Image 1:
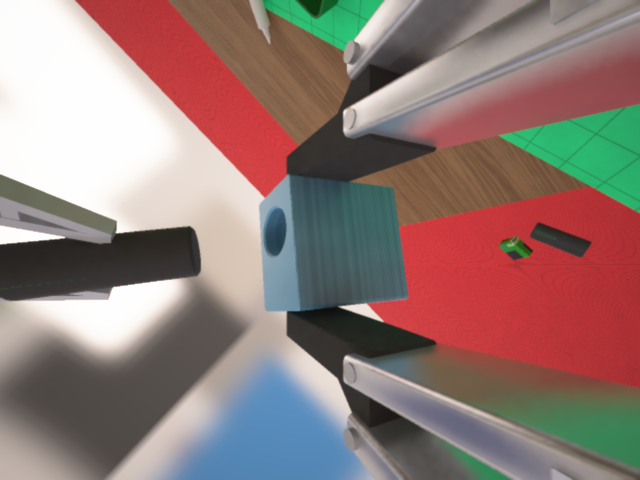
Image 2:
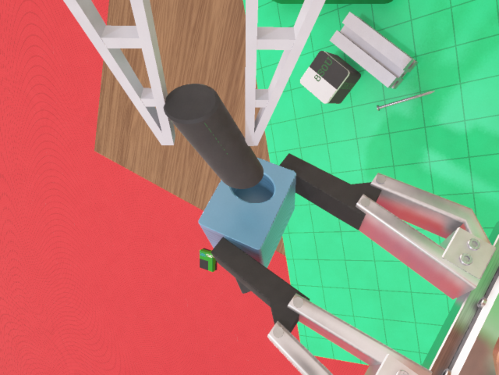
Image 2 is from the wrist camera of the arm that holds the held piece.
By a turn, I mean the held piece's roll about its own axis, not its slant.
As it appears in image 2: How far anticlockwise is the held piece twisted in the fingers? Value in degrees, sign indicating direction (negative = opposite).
-28
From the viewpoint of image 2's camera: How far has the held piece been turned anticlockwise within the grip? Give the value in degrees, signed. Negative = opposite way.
-28
